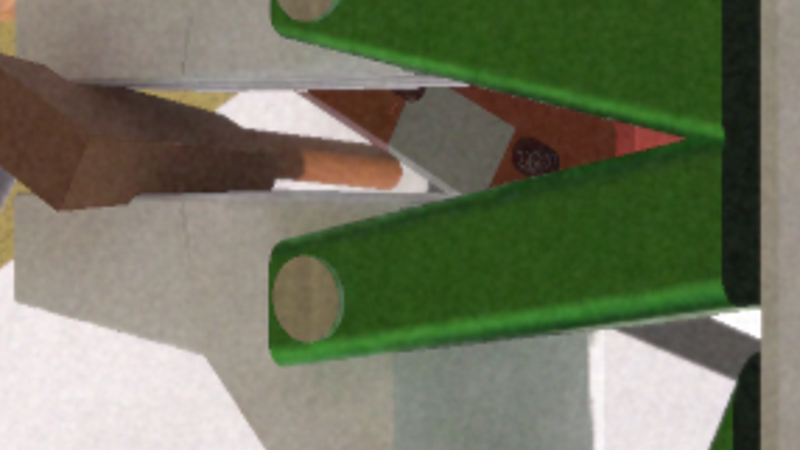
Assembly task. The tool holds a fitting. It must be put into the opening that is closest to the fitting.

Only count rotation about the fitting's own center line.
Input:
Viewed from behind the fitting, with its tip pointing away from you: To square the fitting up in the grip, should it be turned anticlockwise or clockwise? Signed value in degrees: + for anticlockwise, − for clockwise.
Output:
+26.6
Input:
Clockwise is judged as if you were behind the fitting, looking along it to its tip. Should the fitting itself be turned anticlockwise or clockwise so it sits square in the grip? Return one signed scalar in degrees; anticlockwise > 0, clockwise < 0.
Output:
+26.6
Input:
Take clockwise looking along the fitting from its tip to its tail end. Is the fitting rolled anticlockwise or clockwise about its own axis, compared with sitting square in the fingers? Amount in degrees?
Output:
Anticlockwise, 26.6°
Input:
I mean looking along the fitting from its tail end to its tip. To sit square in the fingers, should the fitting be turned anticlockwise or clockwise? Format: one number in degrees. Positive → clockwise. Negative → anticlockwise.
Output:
-26.6
